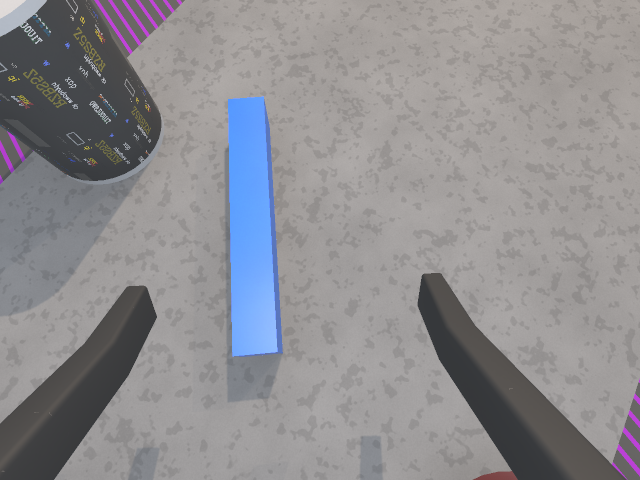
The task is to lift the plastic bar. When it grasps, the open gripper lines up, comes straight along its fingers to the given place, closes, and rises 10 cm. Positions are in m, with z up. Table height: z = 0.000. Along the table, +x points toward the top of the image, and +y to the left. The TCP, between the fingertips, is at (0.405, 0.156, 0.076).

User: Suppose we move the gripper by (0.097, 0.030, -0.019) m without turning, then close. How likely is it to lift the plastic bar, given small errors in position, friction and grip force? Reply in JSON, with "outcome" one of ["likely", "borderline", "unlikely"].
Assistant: {"outcome": "unlikely"}

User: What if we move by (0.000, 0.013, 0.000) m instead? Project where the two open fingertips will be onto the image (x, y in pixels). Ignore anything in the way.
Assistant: (115, 302) and (383, 290)

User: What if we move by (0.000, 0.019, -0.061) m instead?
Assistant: (164, 320) and (351, 311)
